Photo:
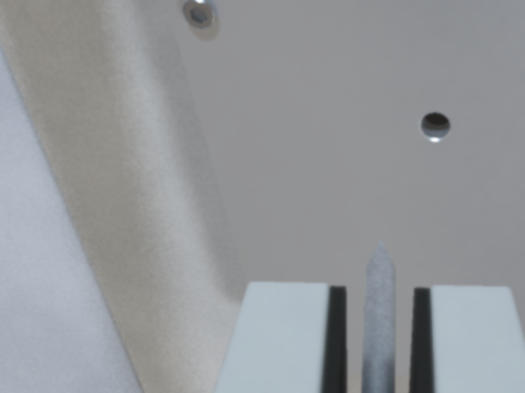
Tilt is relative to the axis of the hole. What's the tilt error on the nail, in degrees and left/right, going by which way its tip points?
7° left
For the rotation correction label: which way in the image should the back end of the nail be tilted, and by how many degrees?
Left, 7°
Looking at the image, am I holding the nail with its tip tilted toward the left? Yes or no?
Yes
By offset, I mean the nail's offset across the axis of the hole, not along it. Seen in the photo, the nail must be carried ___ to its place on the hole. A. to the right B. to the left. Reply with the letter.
A
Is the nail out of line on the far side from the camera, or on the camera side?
On the camera side, 7.7 mm.
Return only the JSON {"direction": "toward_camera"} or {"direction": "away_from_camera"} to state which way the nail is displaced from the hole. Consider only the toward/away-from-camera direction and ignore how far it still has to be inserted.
{"direction": "toward_camera"}
